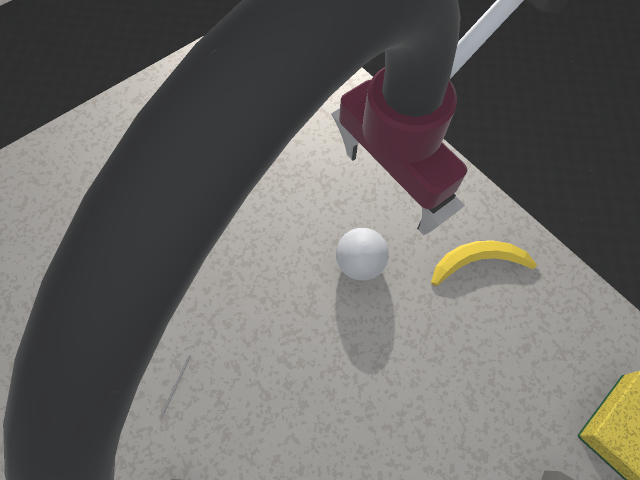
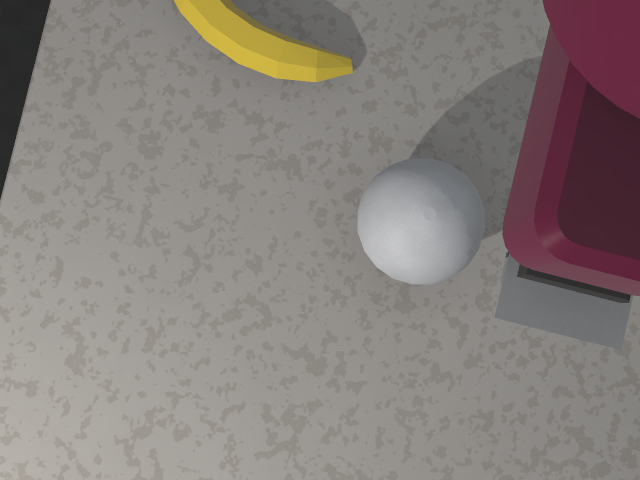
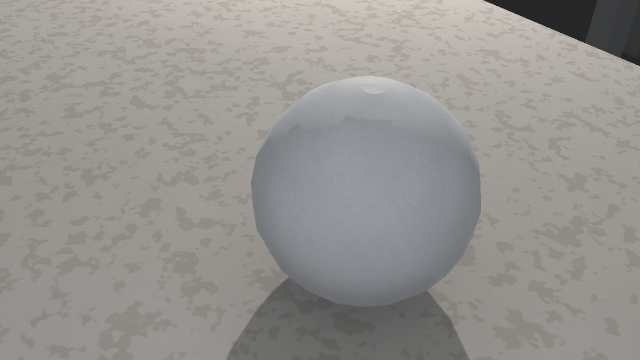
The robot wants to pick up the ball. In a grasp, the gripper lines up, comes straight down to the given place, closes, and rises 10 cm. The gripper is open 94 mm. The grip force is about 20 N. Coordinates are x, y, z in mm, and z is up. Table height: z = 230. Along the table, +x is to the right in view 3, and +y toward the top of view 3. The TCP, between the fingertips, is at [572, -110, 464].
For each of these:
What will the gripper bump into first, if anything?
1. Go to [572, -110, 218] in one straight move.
The ball
